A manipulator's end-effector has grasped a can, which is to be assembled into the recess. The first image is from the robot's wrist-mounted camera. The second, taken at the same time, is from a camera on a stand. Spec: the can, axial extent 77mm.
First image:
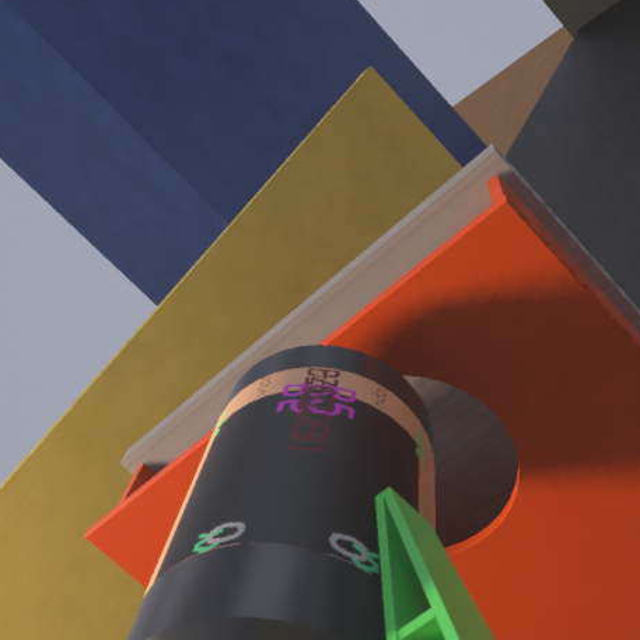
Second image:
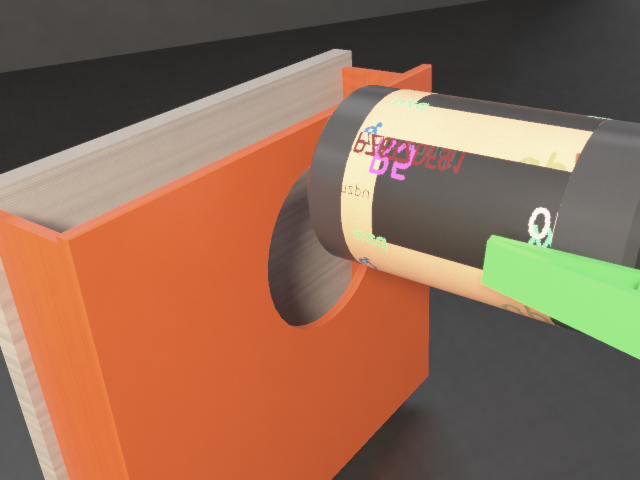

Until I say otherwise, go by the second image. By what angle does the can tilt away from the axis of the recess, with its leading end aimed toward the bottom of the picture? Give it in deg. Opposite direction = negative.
0

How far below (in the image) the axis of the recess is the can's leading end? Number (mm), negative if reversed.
-21

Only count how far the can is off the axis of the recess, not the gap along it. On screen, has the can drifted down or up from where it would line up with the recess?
Up

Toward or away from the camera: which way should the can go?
Away from the camera

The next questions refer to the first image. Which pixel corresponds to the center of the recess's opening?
[404, 473]

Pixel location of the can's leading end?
[327, 434]

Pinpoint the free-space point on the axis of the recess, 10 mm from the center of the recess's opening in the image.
[403, 499]

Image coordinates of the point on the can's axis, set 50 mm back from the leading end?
[293, 605]

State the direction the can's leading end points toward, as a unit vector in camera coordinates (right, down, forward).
[0.14, -0.41, 0.90]

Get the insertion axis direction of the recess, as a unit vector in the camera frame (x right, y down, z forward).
[0.14, -0.41, 0.90]

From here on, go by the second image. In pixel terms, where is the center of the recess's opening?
[328, 241]

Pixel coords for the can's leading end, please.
[356, 172]

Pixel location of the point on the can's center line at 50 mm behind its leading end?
[536, 213]

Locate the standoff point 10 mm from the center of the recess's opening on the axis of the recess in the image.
[356, 250]

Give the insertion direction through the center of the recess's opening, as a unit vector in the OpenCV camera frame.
[-0.80, -0.24, 0.55]

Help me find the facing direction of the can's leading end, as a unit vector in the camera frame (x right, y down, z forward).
[-0.80, -0.24, 0.55]

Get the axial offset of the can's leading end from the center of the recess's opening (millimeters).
12 mm

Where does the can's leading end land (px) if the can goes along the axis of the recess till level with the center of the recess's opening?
[321, 164]

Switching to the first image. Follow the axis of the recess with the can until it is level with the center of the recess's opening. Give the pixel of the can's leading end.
[332, 406]
